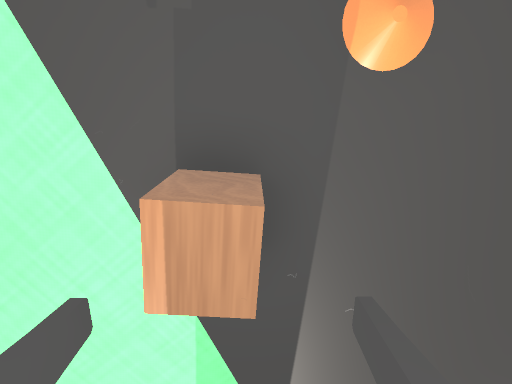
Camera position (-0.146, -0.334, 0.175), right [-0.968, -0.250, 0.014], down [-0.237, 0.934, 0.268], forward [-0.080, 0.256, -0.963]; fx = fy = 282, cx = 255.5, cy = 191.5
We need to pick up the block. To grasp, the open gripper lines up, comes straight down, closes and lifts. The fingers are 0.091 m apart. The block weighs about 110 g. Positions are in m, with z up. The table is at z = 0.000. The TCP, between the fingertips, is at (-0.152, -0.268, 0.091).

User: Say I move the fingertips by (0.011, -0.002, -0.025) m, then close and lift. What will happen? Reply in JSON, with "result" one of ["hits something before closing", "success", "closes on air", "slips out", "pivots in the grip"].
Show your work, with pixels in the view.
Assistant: Open fingertips: (96, 263) and (310, 263)
Their height above the table: 0.066 m
Way in: clear.
Between the pads: nothing. They close 0.002 m short of it.
Answer: {"result": "closes on air"}

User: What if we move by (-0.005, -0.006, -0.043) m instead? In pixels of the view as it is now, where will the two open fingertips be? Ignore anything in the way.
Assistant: (150, 244) and (336, 243)

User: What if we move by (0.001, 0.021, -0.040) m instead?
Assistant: (129, 293) and (310, 292)

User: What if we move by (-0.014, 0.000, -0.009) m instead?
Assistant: (139, 304) and (379, 303)
